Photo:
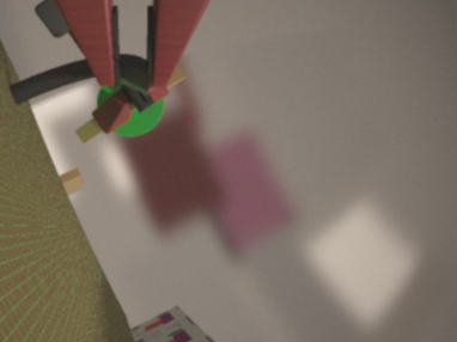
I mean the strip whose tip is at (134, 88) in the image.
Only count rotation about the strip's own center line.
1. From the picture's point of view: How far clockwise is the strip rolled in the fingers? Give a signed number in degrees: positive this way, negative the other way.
29
